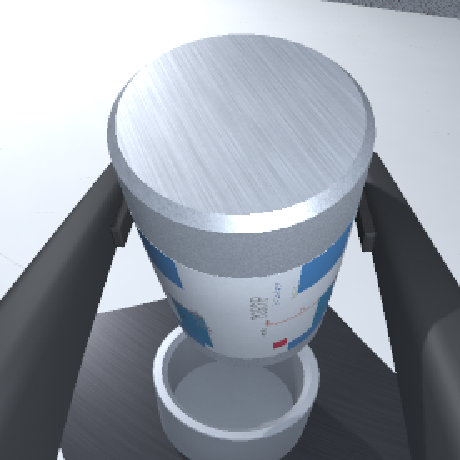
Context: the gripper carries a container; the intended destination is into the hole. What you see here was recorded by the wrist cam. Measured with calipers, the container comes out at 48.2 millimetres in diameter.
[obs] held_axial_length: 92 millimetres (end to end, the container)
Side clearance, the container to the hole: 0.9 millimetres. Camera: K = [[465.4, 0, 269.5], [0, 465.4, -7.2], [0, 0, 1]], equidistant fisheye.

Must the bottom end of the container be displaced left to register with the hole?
yes
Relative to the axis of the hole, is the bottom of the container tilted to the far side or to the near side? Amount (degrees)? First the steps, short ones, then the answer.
Bottom at (250, 300)
50 mm back along its center line: (245, 228)
If it were straight, that would be at (262, 184)
The difference has a component of 37.7 px to the near side
At about 2.43 px/mm, that's 37.7 / 2.43 = 15.5 mm
Its upper end leans asin(15.5 / 50) = 18° that way, so its bottom points to the far side
Answer: 18° to the far side
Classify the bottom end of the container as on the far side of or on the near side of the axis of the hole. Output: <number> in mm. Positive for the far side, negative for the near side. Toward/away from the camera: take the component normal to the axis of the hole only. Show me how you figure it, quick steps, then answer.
Bottom at (250, 300), hole at (236, 370)
Gap along the axis ≈ 36.4 mm
Pushed straight in, it lands at (244, 356)
Its miss has a component of 14.3 px to the far side
Scale that way ≈ 2.1 px/mm
Offset = 14.3 / 2.1 = 6.8 mm
Answer: 6.8
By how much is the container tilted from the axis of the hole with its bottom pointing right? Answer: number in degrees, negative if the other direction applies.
3
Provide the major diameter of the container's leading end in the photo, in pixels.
136
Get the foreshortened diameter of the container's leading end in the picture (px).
117
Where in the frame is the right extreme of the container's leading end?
(318, 304)
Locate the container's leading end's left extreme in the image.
(183, 293)
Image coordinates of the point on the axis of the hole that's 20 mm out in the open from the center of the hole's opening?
(239, 342)
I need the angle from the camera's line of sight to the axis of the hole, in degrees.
30
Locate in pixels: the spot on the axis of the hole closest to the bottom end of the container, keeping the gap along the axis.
(241, 315)
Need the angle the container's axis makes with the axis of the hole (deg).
18
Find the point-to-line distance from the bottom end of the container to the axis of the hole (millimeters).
7.2
